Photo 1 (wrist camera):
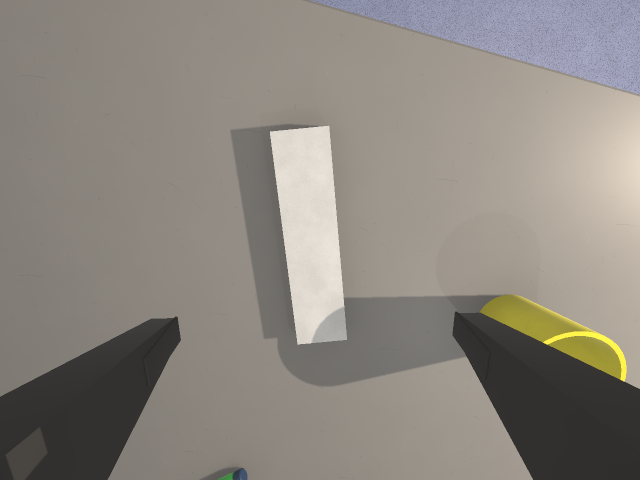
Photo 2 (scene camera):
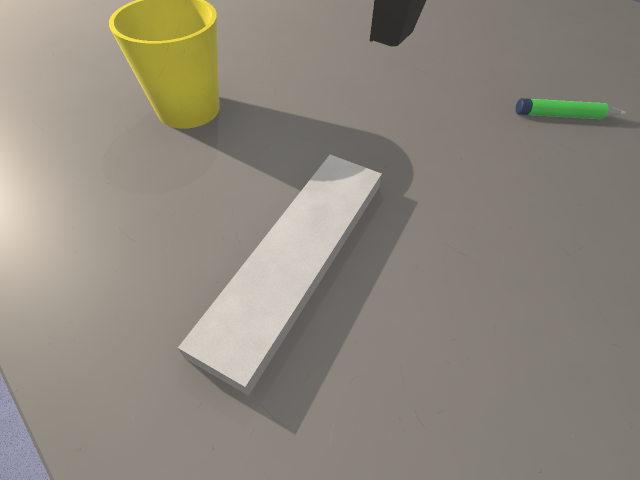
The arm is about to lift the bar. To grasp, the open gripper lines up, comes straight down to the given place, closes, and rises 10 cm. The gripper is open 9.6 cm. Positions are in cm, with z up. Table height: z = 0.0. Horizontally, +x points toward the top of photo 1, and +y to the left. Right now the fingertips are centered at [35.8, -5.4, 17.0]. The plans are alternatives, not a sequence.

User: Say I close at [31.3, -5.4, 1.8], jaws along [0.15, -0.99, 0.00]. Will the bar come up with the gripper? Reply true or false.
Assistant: false

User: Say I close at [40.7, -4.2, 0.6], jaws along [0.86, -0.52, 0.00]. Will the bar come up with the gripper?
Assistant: No

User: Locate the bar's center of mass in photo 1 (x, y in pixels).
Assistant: [311, 242]

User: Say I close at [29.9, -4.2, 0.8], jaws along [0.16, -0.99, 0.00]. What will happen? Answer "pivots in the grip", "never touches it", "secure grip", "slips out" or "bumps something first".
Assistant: secure grip

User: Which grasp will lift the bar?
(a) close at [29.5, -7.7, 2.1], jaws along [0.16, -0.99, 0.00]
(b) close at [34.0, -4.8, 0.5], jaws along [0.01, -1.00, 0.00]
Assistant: (b)

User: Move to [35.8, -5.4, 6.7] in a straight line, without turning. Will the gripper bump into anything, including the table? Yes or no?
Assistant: No

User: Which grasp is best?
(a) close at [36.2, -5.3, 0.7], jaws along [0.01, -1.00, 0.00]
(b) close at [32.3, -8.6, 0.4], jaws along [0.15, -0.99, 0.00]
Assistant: (a)

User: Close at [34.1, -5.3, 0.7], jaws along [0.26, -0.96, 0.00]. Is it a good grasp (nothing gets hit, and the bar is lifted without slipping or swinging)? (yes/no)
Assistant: yes

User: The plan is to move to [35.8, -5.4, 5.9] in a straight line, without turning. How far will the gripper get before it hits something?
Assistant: All the way

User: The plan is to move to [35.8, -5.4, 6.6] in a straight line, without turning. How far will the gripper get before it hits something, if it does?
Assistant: All the way

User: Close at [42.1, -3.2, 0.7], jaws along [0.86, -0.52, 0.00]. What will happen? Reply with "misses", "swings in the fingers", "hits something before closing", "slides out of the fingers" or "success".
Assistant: slides out of the fingers

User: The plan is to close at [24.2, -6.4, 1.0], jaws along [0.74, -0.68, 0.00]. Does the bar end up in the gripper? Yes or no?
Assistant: No

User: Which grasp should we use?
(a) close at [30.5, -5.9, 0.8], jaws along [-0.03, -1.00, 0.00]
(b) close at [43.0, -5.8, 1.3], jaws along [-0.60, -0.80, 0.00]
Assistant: (a)
